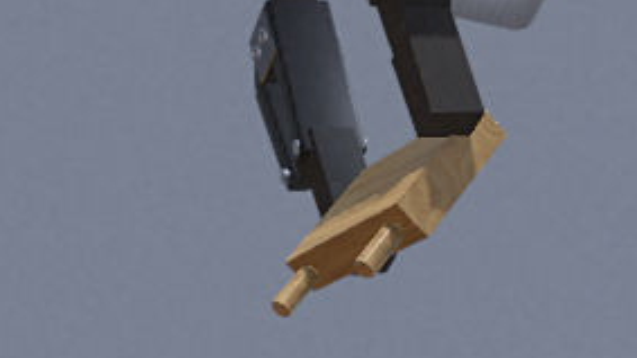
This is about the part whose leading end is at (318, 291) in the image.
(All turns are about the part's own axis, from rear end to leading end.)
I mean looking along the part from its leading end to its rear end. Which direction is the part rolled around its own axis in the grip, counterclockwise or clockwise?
Clockwise

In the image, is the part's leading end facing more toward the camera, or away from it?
Toward
